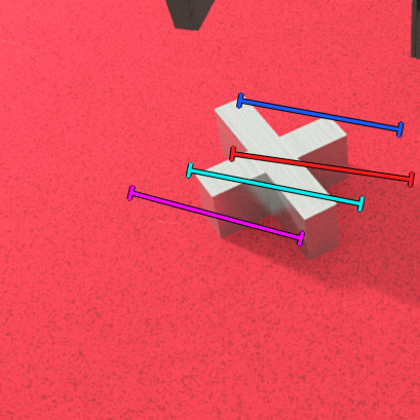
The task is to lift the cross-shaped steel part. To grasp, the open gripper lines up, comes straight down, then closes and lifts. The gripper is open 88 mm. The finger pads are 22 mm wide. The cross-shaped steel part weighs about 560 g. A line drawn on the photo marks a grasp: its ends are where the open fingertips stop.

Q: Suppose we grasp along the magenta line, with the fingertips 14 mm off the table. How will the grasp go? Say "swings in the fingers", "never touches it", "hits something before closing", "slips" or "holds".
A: hits something before closing
